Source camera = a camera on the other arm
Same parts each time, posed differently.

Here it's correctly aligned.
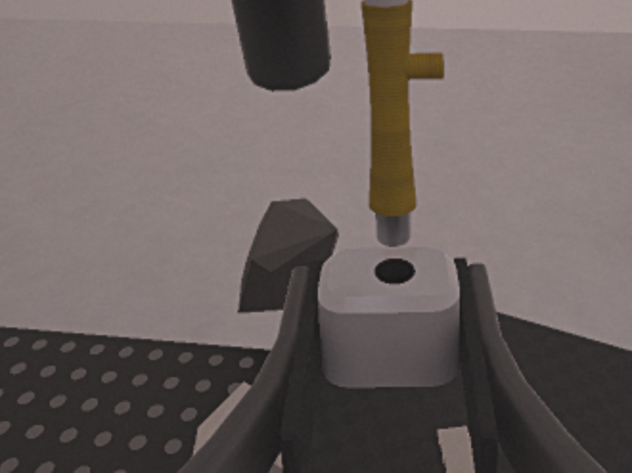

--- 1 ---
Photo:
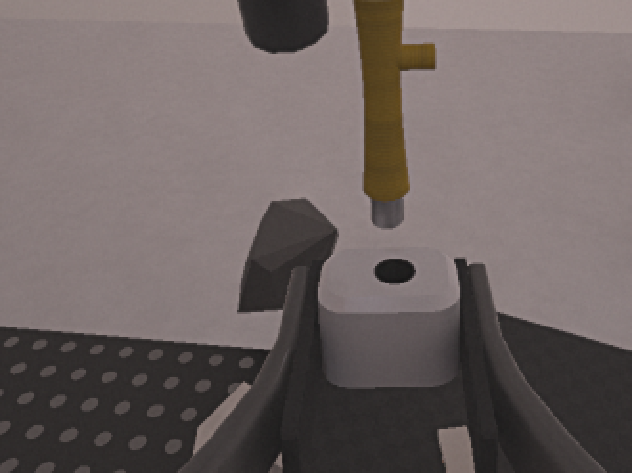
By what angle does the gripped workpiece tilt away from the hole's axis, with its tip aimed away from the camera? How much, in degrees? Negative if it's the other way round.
+4

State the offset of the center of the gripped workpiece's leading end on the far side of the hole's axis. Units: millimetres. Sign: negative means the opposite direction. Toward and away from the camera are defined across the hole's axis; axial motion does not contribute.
+3.7

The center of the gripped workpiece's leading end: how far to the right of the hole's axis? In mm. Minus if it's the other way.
-1.0
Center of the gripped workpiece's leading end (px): [387, 219]

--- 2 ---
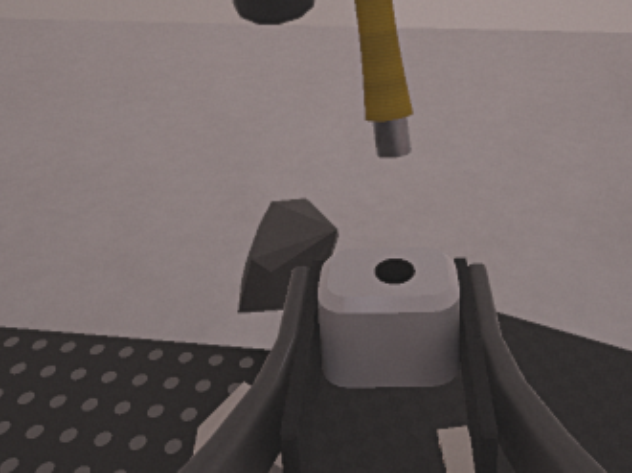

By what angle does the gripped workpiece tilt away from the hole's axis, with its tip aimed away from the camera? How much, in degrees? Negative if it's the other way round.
-13

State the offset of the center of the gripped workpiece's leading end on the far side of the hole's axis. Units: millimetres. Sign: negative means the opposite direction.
+1.1

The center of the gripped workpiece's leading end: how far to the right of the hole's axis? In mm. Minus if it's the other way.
+0.5
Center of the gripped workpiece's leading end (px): [394, 153]

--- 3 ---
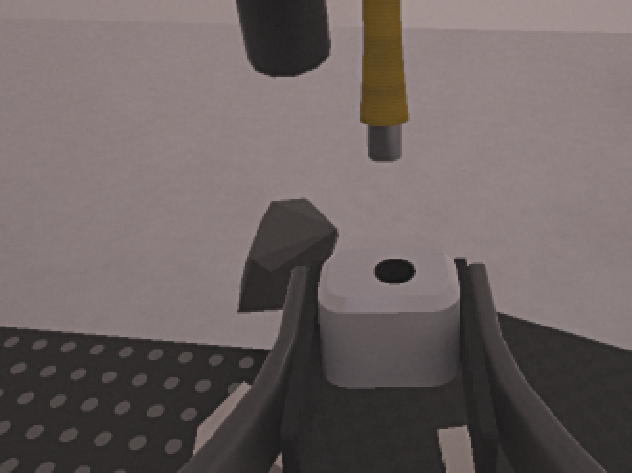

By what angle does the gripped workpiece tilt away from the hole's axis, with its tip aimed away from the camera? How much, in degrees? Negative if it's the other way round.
-6

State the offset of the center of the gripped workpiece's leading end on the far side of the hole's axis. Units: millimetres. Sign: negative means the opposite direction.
+0.8

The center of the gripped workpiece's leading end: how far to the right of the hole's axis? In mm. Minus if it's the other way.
-1.0
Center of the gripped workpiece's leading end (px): [385, 156]

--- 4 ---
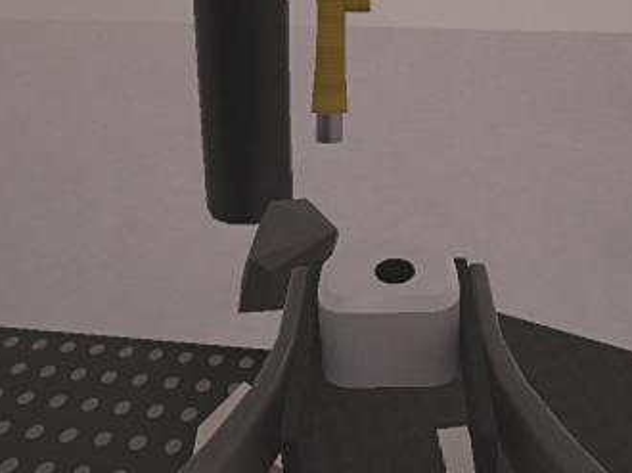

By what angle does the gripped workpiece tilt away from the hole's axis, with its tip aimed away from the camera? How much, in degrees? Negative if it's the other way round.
-18

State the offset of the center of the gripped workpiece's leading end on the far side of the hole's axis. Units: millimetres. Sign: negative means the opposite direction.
+30.3

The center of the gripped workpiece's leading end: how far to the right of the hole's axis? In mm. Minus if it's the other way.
-11.6
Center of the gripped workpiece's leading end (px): [328, 141]

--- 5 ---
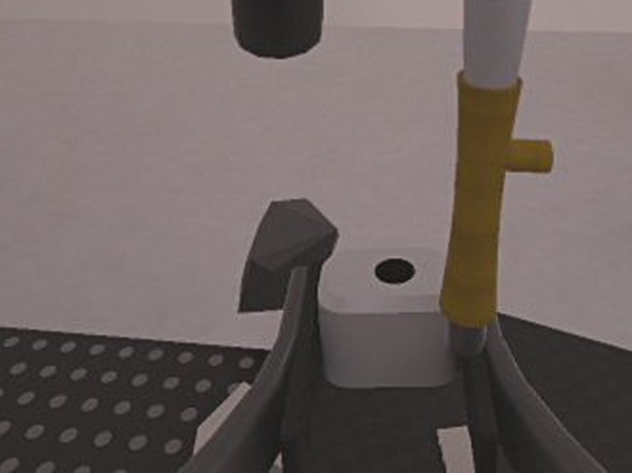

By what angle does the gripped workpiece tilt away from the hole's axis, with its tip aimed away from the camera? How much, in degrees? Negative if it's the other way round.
+3

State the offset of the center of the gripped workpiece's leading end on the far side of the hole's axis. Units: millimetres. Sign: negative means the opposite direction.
-16.8

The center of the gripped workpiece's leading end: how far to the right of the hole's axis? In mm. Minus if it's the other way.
+10.7
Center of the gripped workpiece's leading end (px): [464, 341]

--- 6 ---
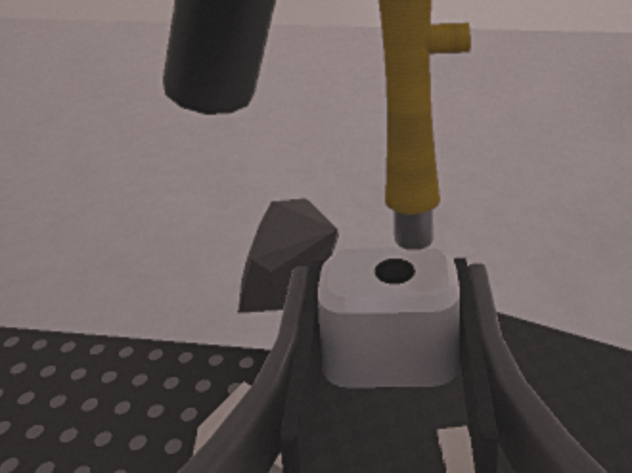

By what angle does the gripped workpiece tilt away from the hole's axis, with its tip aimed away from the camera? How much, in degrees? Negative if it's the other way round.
-3

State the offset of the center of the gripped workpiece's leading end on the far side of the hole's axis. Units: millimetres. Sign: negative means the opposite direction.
-12.1

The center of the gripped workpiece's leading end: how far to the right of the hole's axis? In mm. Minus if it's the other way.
+3.2
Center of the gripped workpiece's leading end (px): [414, 239]

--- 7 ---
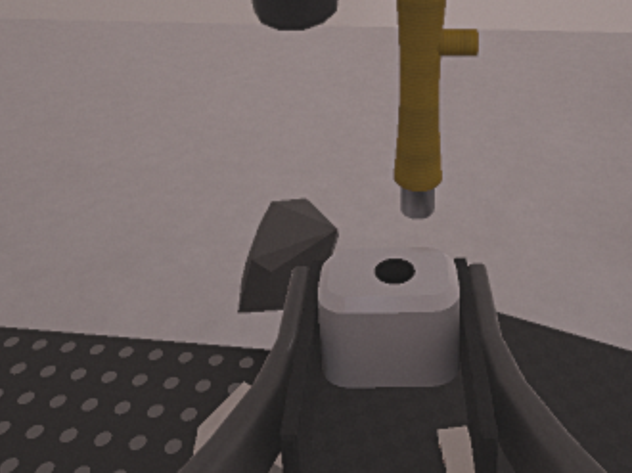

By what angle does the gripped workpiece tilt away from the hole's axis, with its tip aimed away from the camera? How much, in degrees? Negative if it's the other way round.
+6

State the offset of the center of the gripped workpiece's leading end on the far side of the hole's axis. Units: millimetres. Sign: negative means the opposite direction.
+0.7

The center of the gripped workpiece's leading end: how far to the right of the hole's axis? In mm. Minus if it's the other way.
+4.1
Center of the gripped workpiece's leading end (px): [417, 209]
